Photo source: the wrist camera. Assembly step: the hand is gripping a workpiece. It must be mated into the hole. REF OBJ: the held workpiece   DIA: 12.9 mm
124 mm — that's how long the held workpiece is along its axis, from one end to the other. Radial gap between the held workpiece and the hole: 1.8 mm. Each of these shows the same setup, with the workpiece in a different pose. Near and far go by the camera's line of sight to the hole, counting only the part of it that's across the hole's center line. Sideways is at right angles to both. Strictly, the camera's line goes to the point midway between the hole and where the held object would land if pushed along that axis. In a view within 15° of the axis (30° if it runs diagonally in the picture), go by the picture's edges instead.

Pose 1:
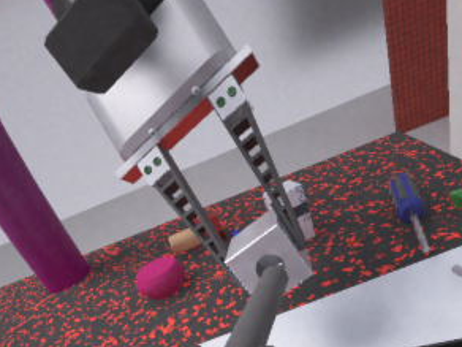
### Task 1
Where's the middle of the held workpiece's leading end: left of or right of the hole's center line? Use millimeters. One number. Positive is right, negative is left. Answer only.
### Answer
5.8
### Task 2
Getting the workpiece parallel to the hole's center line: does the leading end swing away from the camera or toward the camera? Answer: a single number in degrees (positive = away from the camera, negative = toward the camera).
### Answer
-2

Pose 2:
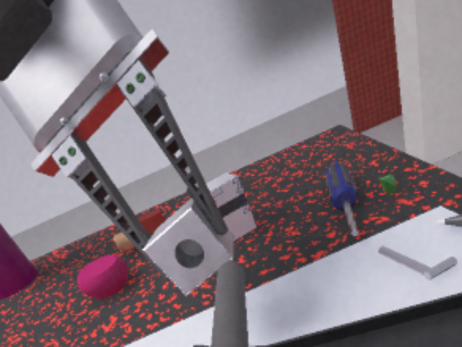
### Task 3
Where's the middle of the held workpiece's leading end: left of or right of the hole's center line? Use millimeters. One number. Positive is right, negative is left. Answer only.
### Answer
22.4
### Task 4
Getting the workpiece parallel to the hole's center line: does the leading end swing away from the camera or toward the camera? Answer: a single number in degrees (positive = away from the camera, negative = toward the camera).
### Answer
1

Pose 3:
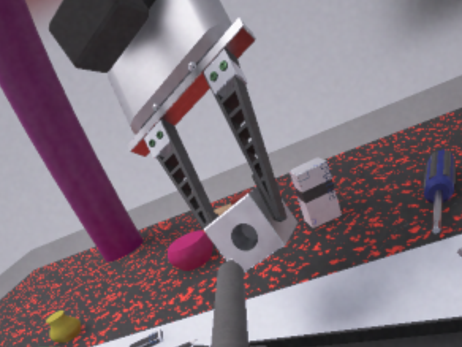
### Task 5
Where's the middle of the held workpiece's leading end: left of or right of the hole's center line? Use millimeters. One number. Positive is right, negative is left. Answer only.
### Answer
0.4
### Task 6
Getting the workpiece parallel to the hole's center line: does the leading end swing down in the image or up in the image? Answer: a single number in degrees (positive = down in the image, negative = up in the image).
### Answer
-2

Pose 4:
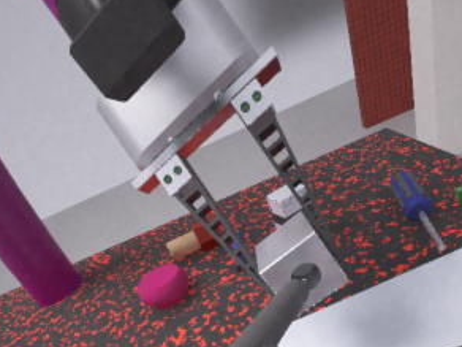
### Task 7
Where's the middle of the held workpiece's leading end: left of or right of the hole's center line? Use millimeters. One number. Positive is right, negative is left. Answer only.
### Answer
-1.2
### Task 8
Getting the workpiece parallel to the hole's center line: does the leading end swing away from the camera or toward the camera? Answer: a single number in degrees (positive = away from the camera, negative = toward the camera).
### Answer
-15

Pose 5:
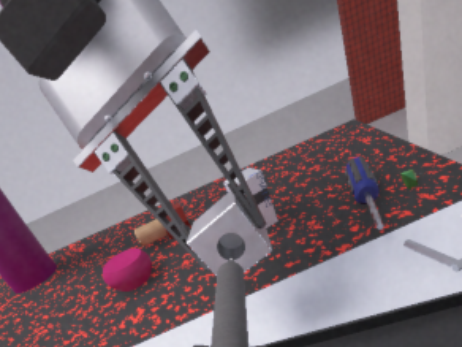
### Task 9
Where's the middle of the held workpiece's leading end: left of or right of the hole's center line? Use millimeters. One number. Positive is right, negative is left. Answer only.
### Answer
0.0
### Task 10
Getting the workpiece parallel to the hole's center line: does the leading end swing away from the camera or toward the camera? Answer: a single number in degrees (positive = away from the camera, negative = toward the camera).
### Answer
0

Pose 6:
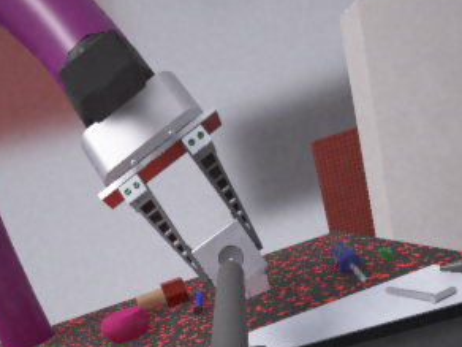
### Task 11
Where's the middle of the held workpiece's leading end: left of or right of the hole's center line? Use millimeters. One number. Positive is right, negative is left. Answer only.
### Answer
-0.3
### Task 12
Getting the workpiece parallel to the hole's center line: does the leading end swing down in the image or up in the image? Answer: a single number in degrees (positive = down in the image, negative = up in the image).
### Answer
19
